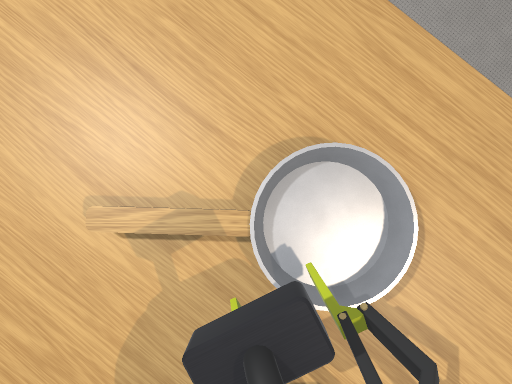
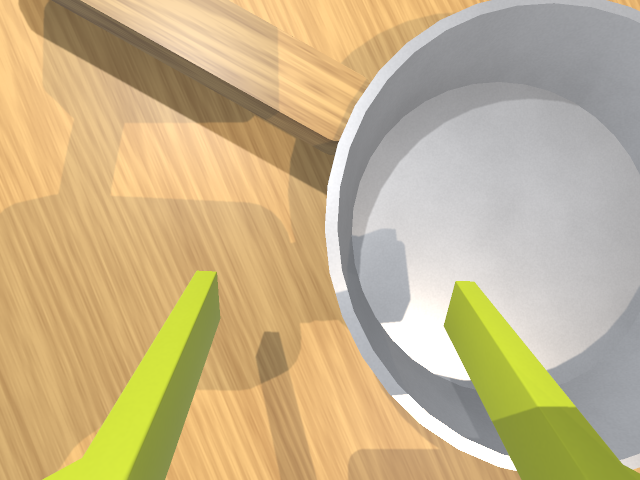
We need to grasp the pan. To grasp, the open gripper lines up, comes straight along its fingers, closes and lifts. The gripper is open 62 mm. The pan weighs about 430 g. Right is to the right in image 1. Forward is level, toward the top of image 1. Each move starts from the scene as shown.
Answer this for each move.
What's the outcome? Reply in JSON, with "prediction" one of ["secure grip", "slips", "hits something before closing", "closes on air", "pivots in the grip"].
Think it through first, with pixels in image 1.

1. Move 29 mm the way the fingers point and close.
Open fingertips: [234, 279] and [296, 250]
Their height above the table: 13 mm
Way in: clear.
The fingers overlap it by 29 mm from their tips.
Width at the pads: 10 mm
Once gripped, the pads press on it about 15° from head-on.
Weight: about 430 g
Center of mass: [313, 224]
That's more twist than the pads can resist.
Answer: {"prediction": "pivots in the grip"}

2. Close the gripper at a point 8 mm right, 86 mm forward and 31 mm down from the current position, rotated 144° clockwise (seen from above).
Open fingertips: [263, 213] and [296, 155]
Their height above the table: 6 mm
Way in: a finger hits the pan at [253, 208].
Answer: {"prediction": "hits something before closing"}
